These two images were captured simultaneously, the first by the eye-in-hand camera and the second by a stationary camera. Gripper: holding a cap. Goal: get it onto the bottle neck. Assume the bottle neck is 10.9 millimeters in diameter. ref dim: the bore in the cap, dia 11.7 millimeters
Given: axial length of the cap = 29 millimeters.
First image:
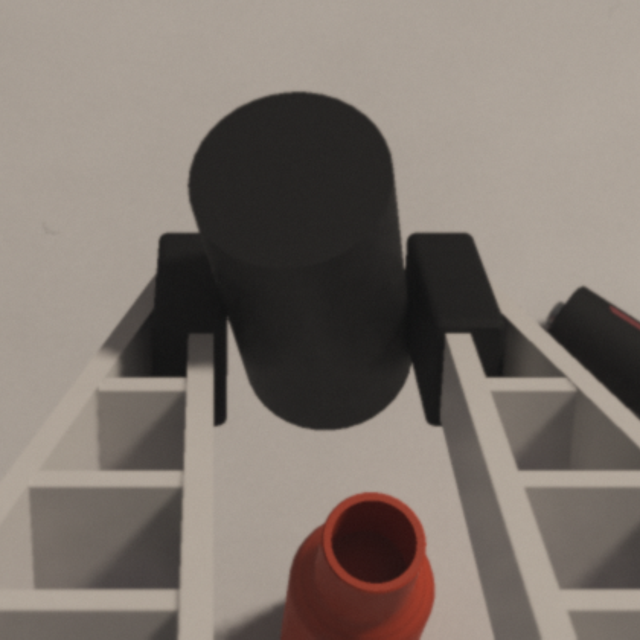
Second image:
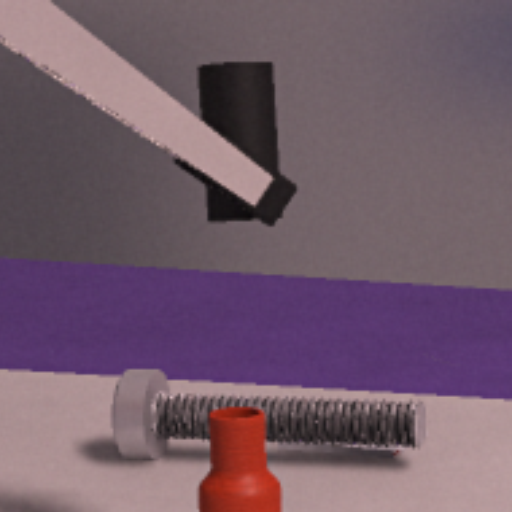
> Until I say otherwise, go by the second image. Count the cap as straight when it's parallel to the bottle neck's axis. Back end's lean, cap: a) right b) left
b
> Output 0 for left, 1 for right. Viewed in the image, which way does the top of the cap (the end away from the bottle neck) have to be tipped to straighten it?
1
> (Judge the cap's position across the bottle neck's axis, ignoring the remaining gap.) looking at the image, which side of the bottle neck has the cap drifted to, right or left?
right
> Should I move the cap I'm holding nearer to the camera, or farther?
I should move it nearer.
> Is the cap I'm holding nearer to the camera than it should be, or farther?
It's farther than it should be.
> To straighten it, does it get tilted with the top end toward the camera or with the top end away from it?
Top toward
